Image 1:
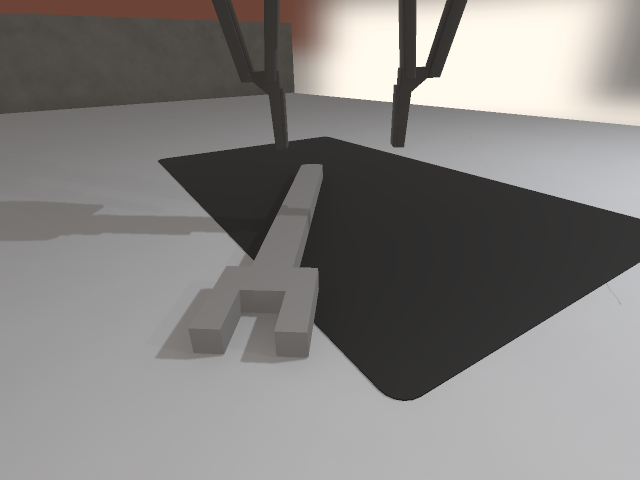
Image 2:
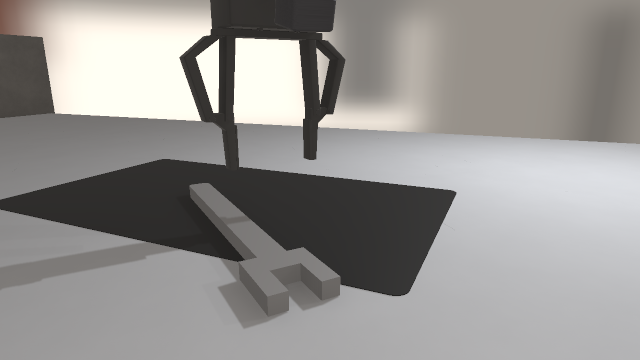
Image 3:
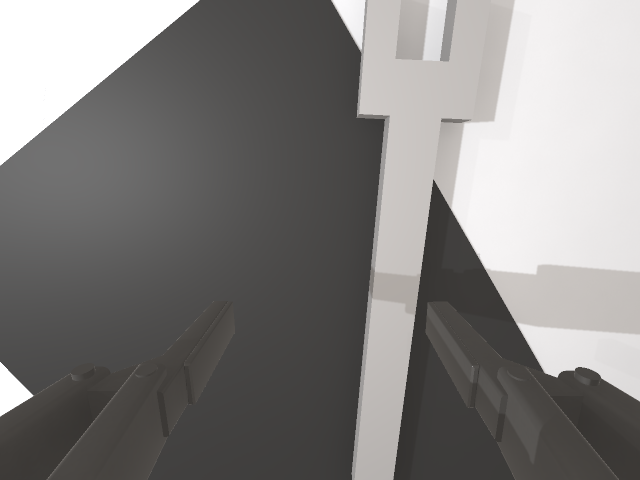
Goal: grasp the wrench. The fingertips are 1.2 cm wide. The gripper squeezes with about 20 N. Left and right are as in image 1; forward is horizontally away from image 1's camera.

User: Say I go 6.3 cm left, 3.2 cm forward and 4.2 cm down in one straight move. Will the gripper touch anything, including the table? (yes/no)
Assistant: no
